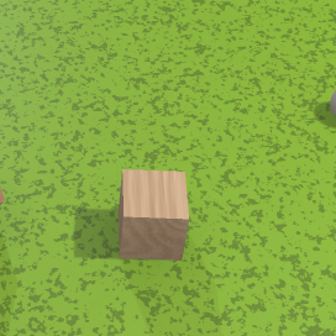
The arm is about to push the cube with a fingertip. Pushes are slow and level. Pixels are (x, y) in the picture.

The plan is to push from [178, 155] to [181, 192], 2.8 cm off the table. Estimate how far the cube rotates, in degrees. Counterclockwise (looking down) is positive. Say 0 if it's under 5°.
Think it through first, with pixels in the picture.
In the picture, it goes mostly down.
The center of mass is at [152, 214]. Projected to the push's height, it's at [153, 208].
The push's line passes right of the center of mass.
Pushing down, right of the center of mass, turns it clockwise.
Answer: -34
